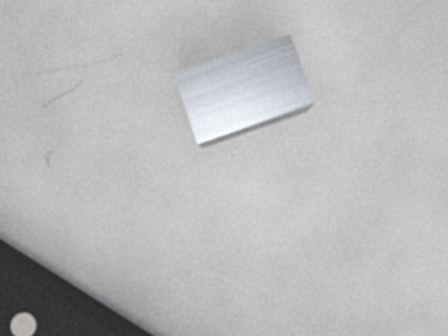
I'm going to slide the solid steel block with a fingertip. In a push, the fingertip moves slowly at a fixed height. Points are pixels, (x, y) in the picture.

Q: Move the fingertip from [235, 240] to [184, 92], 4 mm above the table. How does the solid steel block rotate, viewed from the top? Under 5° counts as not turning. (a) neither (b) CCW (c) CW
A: c
